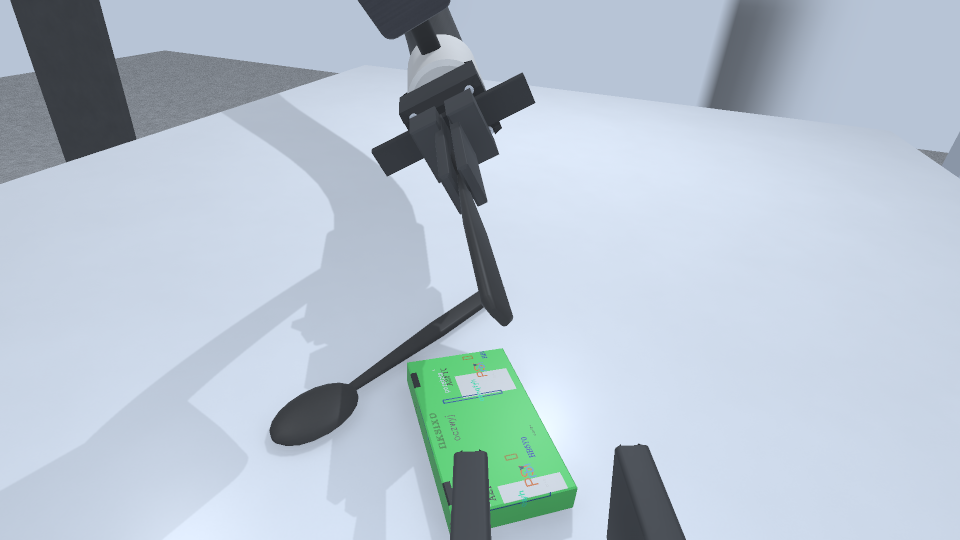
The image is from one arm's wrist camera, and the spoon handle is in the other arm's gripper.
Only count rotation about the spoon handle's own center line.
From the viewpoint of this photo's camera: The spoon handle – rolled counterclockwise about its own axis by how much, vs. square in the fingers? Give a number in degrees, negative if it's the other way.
14.9
